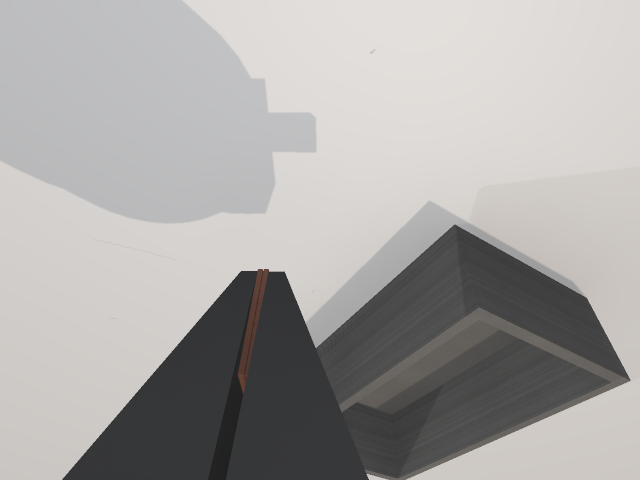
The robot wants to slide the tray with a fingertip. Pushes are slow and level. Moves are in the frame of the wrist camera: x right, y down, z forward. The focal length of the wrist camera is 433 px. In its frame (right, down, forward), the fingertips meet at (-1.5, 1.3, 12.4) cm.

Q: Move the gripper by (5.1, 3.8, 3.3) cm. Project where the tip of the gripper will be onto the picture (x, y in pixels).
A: (419, 380)

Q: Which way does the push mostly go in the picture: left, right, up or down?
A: right

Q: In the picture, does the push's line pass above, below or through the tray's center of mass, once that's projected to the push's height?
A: Above it

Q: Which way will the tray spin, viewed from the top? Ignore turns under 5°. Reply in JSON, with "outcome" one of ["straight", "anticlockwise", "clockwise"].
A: {"outcome": "clockwise"}
